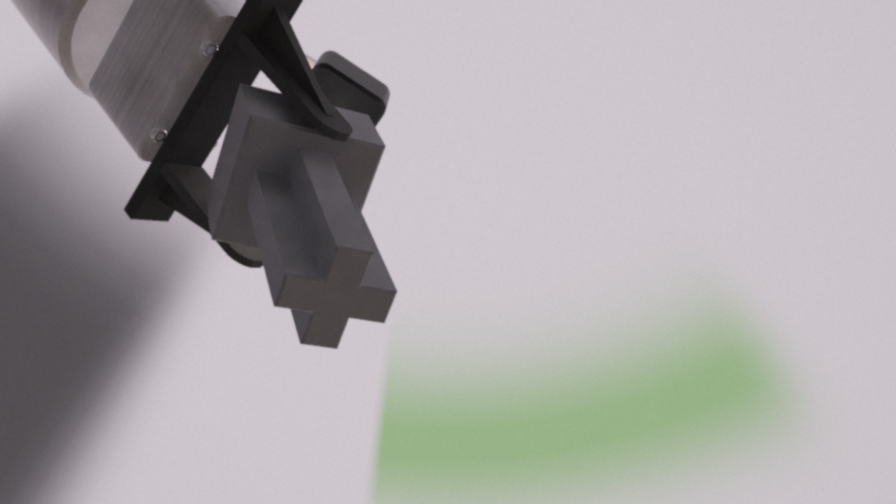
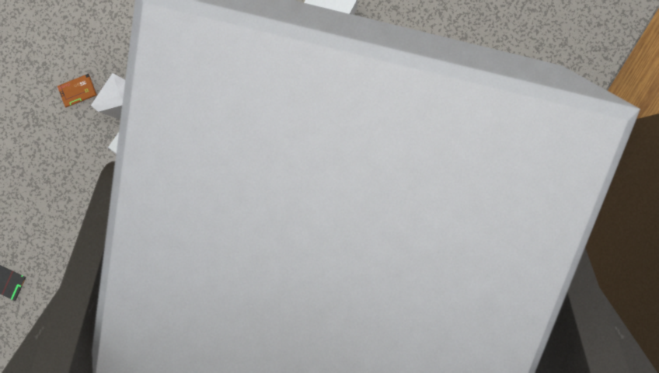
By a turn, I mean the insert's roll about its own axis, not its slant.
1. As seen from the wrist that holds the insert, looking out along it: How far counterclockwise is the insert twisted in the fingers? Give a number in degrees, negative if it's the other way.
-13

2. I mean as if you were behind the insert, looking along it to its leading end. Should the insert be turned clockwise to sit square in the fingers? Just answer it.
no

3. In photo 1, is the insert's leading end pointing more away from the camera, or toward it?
toward
